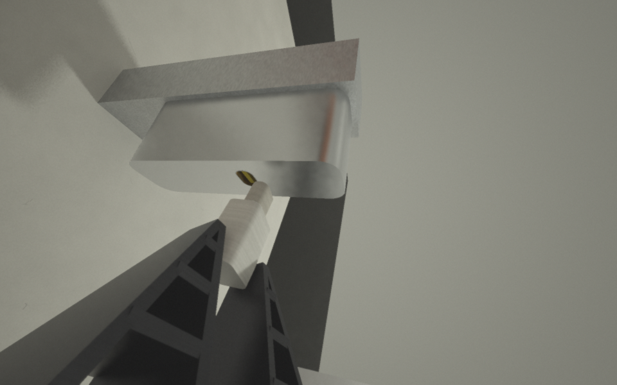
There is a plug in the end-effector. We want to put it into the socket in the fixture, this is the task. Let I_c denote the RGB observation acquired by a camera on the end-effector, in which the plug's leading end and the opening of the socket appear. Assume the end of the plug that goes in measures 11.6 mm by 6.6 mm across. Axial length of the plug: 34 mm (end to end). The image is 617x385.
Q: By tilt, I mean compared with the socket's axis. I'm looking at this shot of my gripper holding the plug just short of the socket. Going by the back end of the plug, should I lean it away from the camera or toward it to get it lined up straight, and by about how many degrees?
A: Away from the camera, 14°
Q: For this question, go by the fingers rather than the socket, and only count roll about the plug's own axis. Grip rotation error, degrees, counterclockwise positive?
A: -21°
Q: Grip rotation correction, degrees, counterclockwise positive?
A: +21°
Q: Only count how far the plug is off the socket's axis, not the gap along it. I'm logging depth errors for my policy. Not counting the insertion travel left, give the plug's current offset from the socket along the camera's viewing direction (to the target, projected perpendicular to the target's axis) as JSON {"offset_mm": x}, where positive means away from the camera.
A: {"offset_mm": -7.9}
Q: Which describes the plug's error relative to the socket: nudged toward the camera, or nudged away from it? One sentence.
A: It's nudged toward the camera.
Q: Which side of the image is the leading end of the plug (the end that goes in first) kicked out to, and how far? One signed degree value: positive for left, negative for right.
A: -10°
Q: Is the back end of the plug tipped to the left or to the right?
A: left
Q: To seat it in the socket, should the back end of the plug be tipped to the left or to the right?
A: right
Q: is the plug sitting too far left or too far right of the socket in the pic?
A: too far right
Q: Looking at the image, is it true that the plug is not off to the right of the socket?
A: No
